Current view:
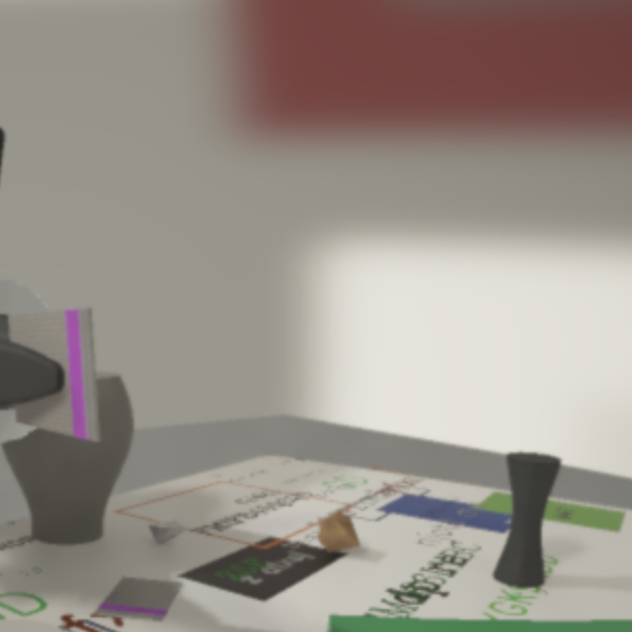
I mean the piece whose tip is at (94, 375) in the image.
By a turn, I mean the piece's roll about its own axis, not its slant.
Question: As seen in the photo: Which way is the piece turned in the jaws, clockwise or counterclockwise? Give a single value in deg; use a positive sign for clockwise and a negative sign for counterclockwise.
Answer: -2
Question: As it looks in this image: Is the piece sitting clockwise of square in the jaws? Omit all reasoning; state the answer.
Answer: no
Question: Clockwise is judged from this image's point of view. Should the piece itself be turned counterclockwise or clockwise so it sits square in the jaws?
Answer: clockwise
